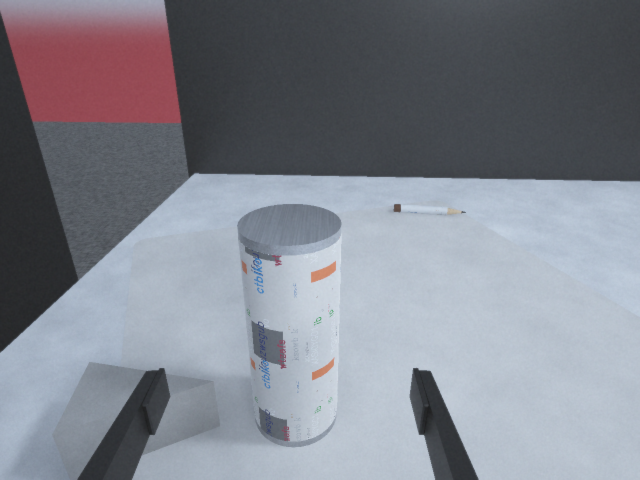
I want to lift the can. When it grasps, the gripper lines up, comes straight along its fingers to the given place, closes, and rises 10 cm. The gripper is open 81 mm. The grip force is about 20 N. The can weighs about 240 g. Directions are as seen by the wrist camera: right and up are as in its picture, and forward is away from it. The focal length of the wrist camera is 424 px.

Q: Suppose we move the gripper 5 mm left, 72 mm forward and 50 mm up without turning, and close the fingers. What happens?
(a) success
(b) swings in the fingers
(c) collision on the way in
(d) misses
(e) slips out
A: a

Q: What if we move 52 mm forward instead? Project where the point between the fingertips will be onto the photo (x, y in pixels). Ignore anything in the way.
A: [297, 344]

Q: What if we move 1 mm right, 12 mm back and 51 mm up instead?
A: [290, 226]

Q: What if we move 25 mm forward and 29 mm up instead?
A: [293, 286]

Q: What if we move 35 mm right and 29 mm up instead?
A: [392, 296]

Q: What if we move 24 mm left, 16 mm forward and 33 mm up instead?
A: [228, 277]

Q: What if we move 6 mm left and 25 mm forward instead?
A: [279, 360]

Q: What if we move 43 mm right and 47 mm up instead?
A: [418, 241]

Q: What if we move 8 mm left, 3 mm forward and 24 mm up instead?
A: [265, 308]
